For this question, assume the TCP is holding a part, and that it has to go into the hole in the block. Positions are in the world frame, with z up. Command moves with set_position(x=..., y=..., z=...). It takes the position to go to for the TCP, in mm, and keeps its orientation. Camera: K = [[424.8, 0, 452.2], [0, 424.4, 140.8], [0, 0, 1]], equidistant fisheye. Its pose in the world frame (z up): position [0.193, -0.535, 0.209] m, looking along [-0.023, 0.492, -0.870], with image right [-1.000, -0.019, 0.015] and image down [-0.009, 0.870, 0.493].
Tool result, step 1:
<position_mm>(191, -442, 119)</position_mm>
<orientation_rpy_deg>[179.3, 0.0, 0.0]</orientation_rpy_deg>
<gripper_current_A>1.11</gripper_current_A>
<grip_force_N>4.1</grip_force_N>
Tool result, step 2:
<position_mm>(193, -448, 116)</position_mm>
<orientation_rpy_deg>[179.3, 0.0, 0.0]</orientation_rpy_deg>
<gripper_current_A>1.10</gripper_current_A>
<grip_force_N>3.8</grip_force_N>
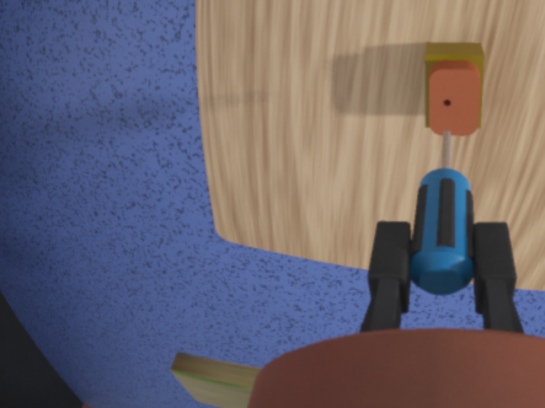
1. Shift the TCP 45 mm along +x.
set_position(x=238, y=-448, z=116)
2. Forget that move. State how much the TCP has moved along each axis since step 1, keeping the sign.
(2, -6, -3)
